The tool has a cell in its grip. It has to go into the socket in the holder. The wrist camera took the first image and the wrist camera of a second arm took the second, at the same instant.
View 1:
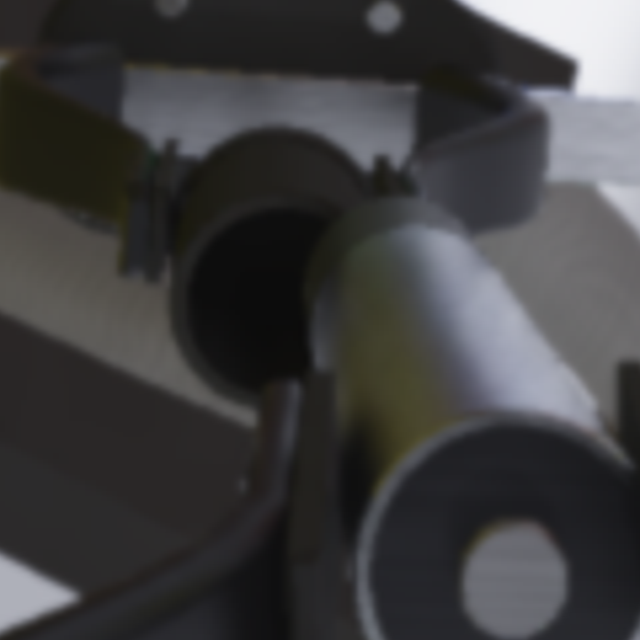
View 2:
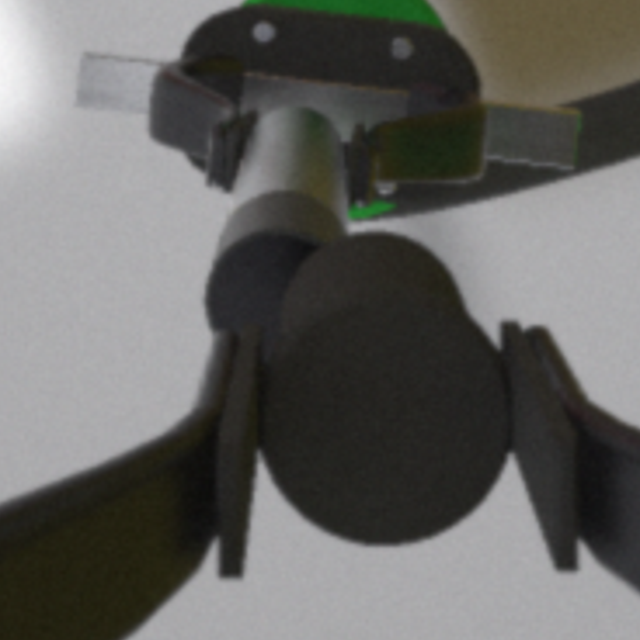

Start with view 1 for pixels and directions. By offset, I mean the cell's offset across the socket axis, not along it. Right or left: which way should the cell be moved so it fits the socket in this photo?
left

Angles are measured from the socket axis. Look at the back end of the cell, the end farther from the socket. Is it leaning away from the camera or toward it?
Toward it

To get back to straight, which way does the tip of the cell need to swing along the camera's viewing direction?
Toward the camera
